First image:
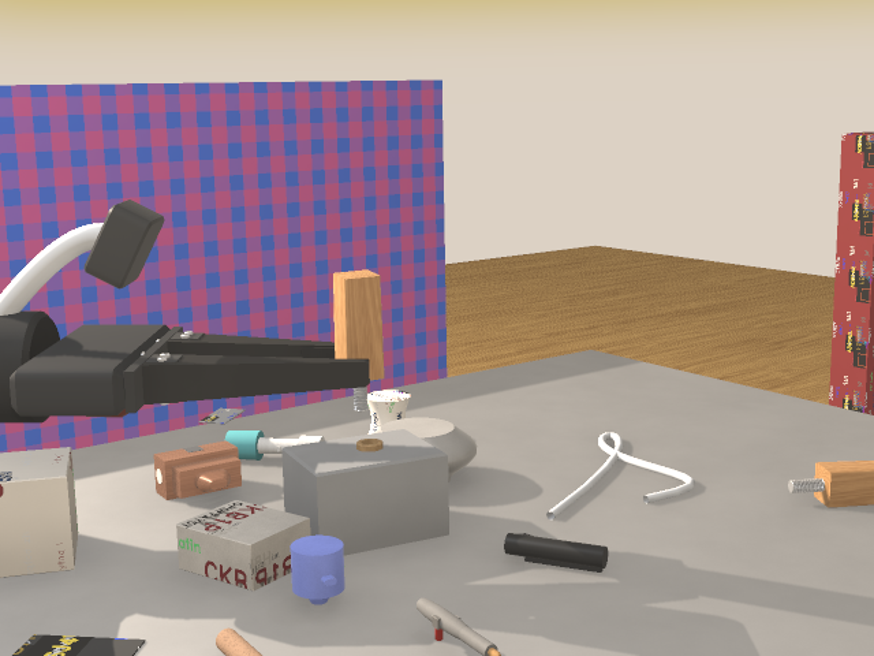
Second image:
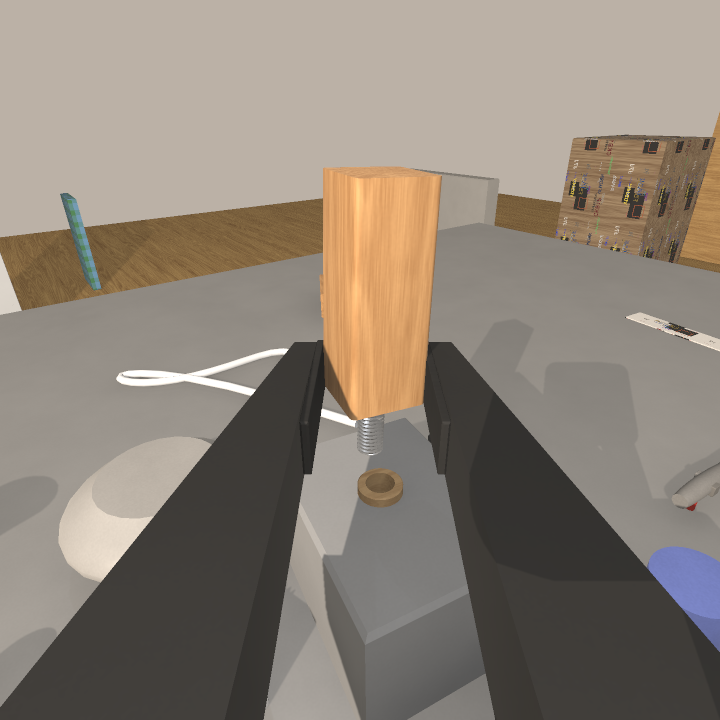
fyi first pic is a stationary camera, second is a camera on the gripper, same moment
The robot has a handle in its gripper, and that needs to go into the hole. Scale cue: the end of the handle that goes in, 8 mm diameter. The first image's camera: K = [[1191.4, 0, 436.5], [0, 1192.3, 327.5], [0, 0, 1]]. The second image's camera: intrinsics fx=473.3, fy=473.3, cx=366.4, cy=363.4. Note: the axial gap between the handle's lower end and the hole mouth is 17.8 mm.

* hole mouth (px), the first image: [369, 442]
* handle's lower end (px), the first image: [360, 409]
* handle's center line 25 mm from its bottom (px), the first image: [359, 366]
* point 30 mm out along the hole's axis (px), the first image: [368, 390]
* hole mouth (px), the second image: [380, 482]
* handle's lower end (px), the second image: [369, 447]
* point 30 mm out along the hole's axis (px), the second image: [380, 405]
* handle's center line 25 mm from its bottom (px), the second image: [372, 375]
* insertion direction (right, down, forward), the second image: [0.01, 0.88, 0.47]
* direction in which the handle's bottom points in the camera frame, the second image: [-0.03, 0.88, 0.47]
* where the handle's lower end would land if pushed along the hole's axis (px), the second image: [370, 492]
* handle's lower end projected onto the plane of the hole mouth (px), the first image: [361, 440]

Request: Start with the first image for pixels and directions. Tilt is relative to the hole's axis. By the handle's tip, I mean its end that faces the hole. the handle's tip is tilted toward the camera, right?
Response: no

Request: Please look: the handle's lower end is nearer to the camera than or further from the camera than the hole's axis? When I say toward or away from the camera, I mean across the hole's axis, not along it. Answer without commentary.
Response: further

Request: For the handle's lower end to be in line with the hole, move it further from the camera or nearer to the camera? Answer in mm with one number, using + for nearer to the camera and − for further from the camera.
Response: 4

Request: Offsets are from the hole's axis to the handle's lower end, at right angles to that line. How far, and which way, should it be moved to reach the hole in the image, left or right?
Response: 4 mm right

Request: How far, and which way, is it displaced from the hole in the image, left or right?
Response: 4 mm left

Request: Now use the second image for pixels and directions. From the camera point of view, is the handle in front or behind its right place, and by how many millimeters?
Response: In front, 5 mm

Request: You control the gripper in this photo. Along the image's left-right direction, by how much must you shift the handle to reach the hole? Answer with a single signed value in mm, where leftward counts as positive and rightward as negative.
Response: -3 mm

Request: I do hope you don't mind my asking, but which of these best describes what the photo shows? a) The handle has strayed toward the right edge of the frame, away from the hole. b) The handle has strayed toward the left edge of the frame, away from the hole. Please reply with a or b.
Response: b
